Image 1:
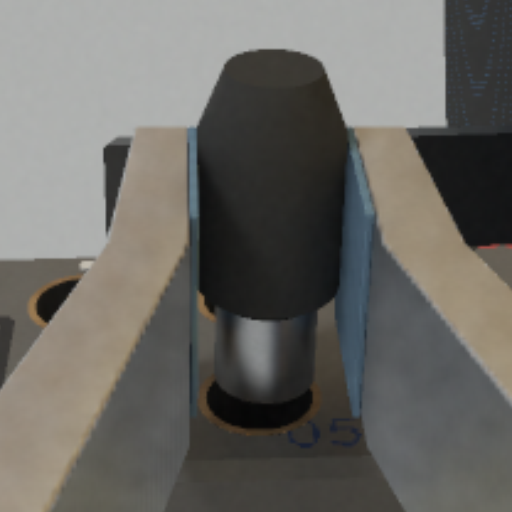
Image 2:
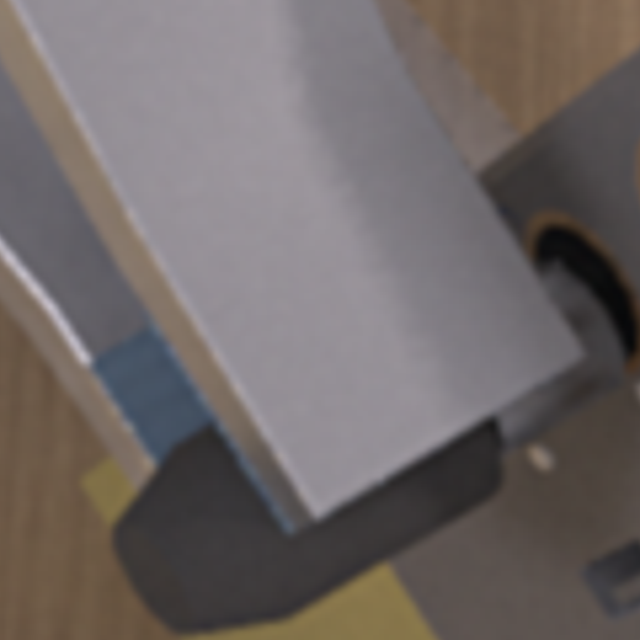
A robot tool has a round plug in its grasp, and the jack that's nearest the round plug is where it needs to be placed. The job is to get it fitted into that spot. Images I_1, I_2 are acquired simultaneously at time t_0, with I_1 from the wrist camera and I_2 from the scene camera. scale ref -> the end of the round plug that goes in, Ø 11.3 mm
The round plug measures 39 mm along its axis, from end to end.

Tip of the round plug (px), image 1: [263, 386]
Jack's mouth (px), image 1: [259, 397]
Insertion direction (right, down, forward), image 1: [0.04, 0.89, 0.46]
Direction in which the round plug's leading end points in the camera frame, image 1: [0.00, 0.89, 0.45]
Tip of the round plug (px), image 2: [593, 315]
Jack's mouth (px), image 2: [587, 292]
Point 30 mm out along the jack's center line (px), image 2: [249, 488]
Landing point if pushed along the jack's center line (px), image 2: [596, 313]
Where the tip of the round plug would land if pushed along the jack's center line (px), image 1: [263, 388]
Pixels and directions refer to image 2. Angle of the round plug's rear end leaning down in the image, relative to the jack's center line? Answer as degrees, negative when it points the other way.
1
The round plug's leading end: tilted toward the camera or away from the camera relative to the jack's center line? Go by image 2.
Toward
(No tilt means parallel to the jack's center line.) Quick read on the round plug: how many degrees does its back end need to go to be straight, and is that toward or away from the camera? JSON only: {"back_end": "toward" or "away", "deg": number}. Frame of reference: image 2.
{"back_end": "toward", "deg": 2}
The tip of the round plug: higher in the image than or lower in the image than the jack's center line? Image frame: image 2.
Lower
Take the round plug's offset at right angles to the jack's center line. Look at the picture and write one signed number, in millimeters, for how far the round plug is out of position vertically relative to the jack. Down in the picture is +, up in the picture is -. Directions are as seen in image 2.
+1.7 mm
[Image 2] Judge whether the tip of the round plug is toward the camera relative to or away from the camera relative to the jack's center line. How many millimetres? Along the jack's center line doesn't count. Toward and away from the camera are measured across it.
Away, 0.5 mm
